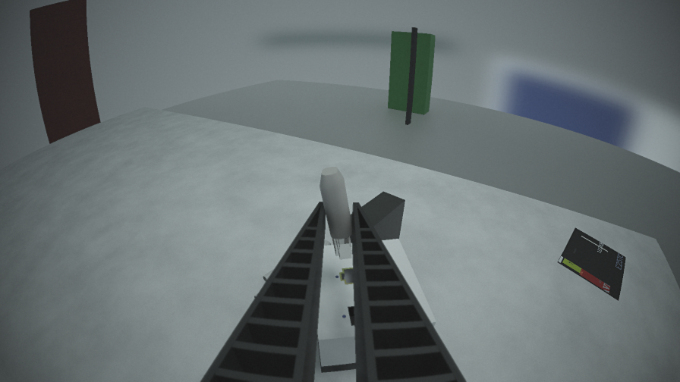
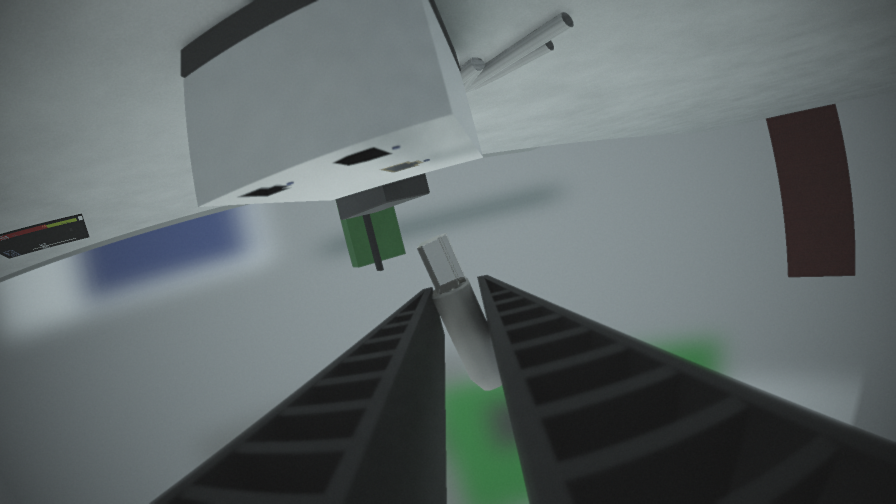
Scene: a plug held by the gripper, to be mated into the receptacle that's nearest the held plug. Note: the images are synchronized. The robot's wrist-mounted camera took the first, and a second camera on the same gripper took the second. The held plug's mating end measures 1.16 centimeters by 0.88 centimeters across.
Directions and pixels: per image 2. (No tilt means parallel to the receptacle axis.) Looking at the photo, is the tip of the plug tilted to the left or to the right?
To the left.
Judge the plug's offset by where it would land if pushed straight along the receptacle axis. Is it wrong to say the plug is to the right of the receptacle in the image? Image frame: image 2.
No
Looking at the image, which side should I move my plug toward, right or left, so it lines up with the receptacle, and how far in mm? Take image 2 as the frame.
Left, 3.0 mm
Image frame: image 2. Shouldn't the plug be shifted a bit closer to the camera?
No
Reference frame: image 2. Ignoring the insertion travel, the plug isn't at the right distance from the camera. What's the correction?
Move it farther from the camera.
